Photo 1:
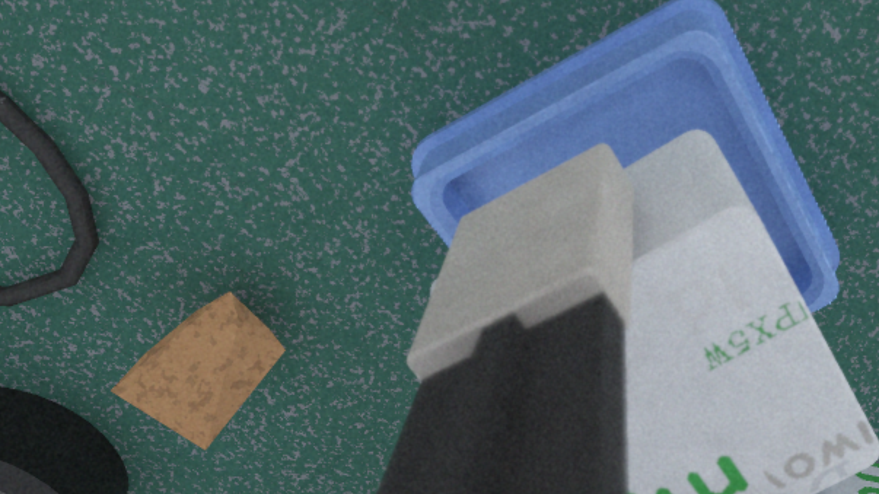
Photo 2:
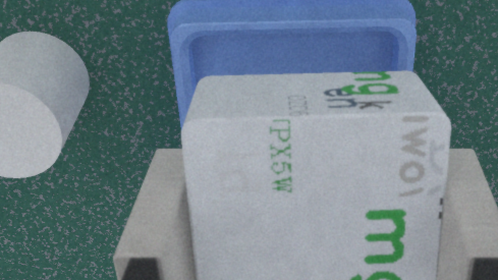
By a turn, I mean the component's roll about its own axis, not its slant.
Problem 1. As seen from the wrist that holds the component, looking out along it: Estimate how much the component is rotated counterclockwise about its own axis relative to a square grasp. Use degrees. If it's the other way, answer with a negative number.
1
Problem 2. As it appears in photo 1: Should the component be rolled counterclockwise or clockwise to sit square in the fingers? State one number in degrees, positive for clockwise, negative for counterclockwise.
1
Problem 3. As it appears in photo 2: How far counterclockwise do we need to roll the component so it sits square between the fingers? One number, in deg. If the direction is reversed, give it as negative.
-1
